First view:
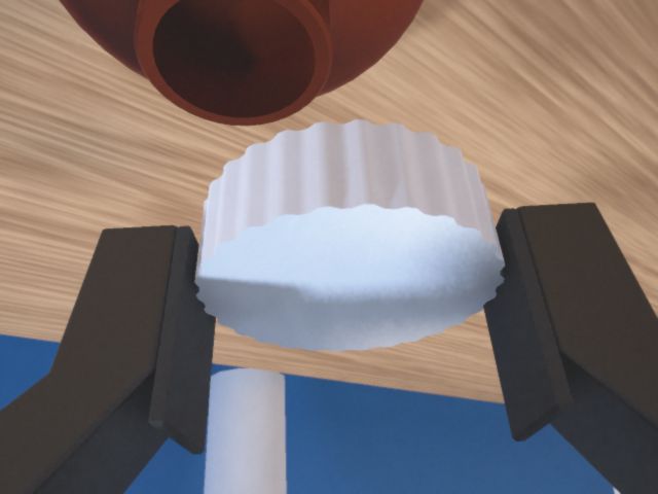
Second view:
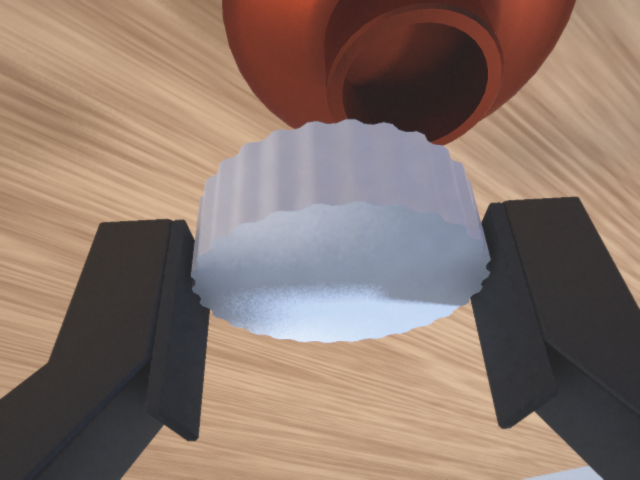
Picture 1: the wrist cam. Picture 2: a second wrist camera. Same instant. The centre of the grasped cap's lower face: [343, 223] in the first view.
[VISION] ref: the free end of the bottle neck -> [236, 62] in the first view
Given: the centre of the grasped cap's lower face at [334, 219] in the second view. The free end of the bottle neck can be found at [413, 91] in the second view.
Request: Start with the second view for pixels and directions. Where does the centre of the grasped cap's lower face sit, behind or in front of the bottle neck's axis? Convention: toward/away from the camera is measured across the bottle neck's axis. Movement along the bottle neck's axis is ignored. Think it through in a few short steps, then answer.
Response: The second view: leading end at [334, 219], bottle neck at [413, 91]
The first view: leading end at [343, 223], bottle neck at [236, 62]
Let g be the gap along the axis, d the offset away from the second view's camera, and s the offset to the right in the second view
s ≈ -14.9 mm
In the second view it looks 13.4 mm out along the axis: 0.6 g + 0.79 d + 0.11 s = 13.4
In the first view it looks 18.8 mm out along the axis: 0.68 g - 0.68 d + 0.28 s = 18.8
Solving: g = 30.0 mm, d = -3.8 mm
So: in front

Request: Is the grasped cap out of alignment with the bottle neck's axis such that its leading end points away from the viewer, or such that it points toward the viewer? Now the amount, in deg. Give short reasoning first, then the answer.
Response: Leading end at [334, 219]
10 mm back along its center line: [339, 282]
If it were straight, that would be at [338, 279]
The difference has a component of 3.9 px away from the viewer
At about 4.36 px/mm, that's 3.9 / 4.36 = 0.9 mm
Its back end leans asin(0.9 / 10) = 5° that way, so its leading end points toward the viewer
So: toward, 5°
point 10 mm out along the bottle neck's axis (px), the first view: [233, 110]
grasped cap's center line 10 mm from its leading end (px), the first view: [348, 289]
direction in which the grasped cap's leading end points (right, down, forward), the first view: [-0.03, -0.85, 0.53]
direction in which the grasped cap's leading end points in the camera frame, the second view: [-0.03, -0.85, 0.53]
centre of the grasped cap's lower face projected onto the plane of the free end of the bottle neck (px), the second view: [327, 89]
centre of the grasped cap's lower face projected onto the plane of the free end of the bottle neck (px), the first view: [331, 63]
